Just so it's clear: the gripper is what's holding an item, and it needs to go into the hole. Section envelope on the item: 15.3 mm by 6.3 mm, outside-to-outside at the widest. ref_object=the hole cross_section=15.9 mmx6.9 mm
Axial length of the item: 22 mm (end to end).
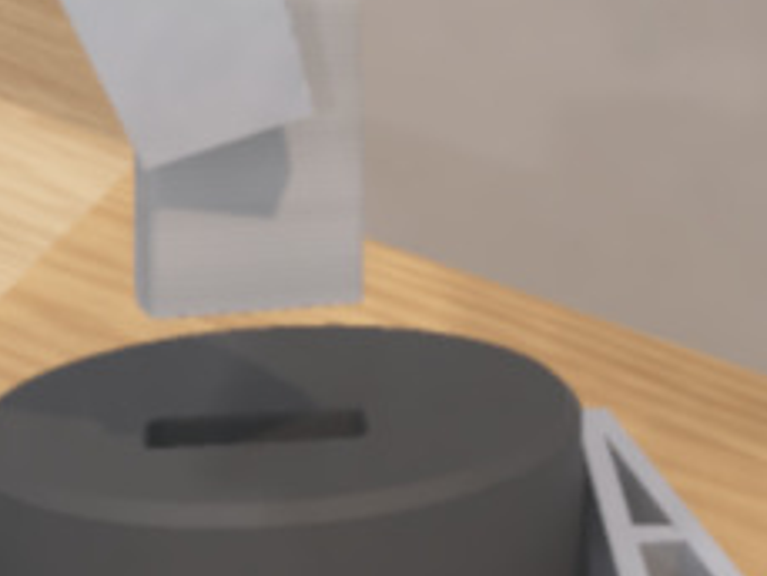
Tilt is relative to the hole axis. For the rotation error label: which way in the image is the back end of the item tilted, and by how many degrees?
Right, 2.1°
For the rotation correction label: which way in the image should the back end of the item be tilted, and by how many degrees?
Left, 2.1°
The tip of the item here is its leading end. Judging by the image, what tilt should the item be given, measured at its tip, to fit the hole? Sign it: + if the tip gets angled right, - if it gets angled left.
2.1°
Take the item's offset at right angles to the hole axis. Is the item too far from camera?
No
